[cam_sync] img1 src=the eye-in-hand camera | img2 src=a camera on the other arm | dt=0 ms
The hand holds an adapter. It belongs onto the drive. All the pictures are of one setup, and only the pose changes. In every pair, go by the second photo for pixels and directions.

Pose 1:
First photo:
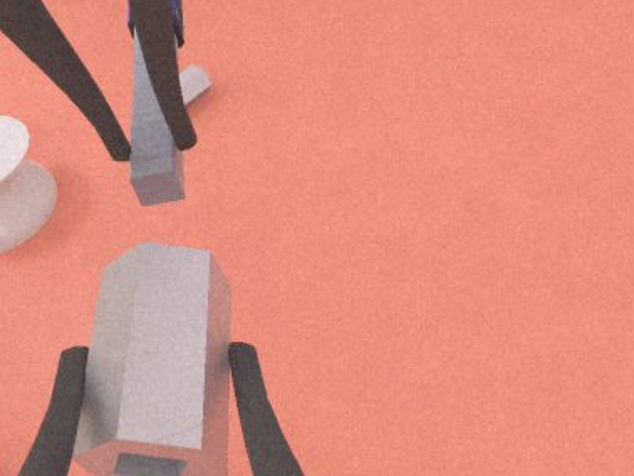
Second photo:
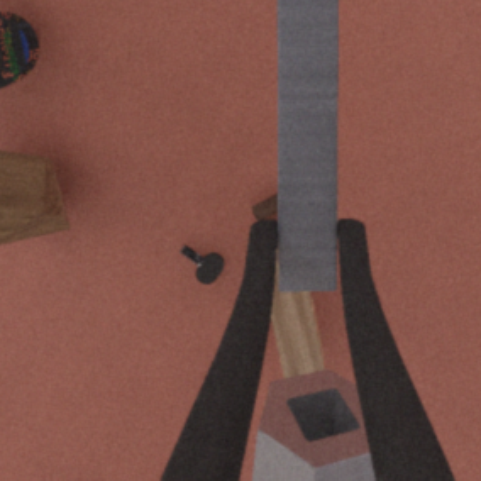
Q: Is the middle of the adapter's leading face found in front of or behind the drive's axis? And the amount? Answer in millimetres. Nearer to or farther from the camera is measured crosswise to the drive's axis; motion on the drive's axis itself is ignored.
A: in front, 4.2 mm
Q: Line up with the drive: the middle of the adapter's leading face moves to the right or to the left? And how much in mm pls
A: left, 3.4 mm
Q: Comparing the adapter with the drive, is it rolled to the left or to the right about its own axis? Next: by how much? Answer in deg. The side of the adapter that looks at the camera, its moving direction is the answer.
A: right, 23°
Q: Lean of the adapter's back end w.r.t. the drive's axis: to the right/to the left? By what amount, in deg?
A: left, 6°
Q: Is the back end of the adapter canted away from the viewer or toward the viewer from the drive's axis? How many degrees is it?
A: 0°
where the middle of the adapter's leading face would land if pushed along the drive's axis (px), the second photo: (323, 285)

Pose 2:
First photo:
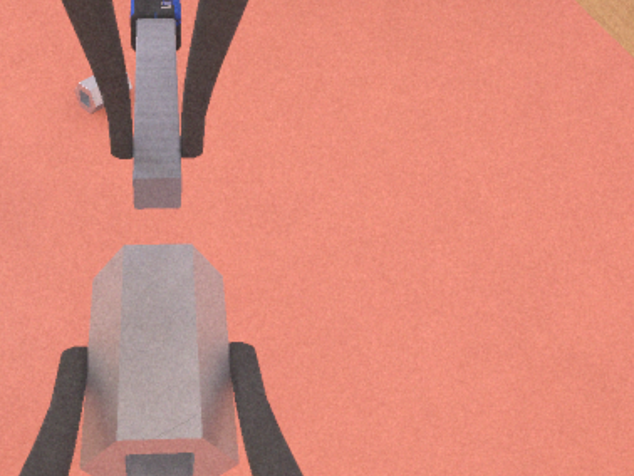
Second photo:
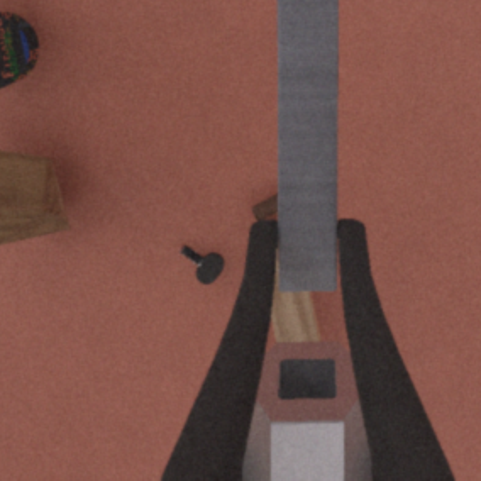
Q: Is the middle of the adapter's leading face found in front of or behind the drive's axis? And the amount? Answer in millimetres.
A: 0.0 mm
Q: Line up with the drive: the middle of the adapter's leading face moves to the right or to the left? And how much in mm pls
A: 0.0 mm
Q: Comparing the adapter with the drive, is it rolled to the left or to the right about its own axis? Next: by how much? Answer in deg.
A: 0°
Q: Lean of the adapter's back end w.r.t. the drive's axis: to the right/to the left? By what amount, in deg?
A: 0°
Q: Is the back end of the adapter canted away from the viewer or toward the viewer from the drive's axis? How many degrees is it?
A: 0°
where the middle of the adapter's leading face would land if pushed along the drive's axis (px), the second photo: (307, 275)

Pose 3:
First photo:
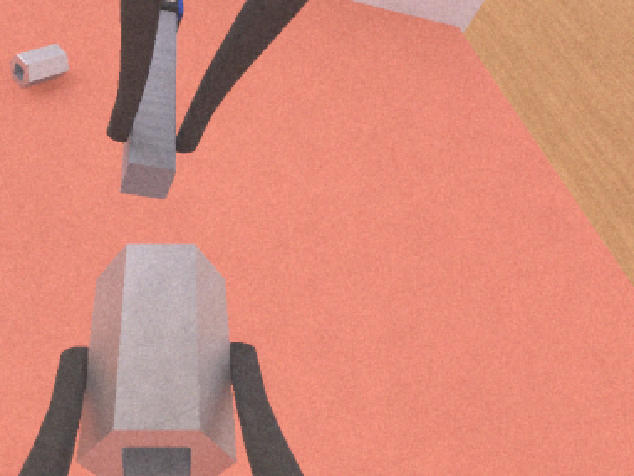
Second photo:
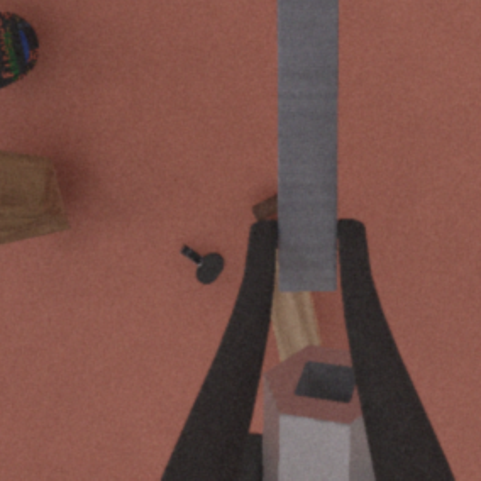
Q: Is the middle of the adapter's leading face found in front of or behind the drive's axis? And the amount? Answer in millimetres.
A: behind, 2.0 mm
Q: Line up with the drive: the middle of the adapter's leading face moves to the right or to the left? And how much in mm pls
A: left, 4.6 mm
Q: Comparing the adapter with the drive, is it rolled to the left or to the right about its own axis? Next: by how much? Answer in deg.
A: left, 13°
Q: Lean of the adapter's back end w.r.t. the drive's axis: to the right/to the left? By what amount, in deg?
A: left, 1°
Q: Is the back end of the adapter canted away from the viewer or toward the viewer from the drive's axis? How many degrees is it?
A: toward, 4°
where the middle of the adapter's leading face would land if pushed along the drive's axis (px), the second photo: (327, 270)

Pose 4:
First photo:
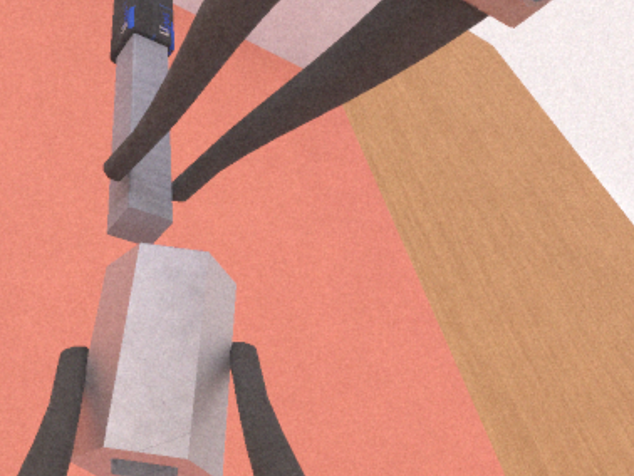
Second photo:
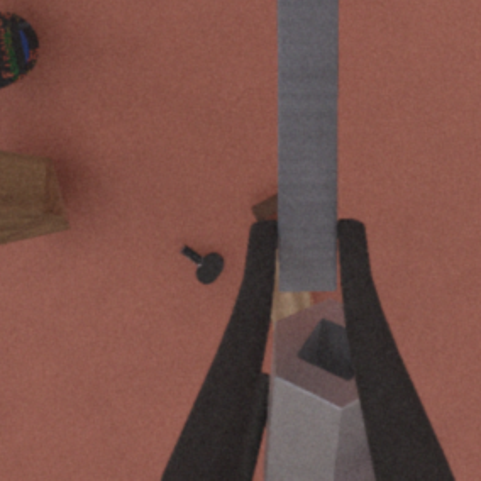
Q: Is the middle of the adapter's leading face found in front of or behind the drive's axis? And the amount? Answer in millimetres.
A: in front, 4.7 mm
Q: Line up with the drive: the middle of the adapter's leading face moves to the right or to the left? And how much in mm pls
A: left, 6.2 mm
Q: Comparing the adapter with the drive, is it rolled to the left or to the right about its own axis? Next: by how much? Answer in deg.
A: left, 27°
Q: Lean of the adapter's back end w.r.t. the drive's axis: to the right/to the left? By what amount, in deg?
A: left, 5°
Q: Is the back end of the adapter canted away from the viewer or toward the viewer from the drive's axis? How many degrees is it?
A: away, 9°
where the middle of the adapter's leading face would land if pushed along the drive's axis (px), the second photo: (335, 287)
